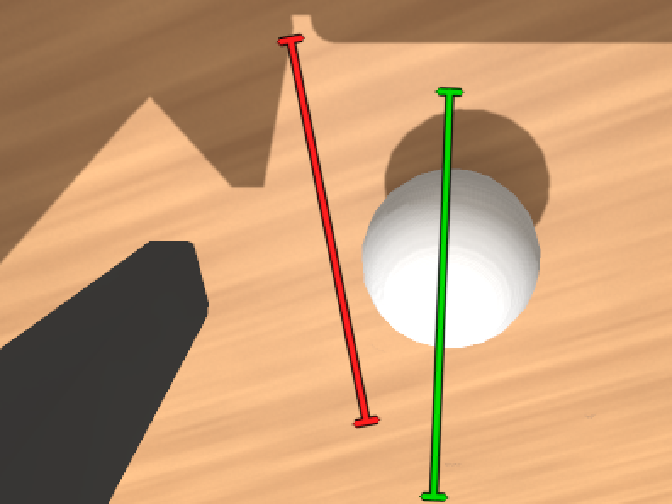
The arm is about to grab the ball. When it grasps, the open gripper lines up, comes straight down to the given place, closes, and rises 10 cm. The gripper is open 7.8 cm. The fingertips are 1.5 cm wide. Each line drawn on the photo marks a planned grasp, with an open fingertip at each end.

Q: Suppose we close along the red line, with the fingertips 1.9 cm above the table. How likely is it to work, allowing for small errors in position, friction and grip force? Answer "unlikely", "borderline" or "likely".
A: unlikely
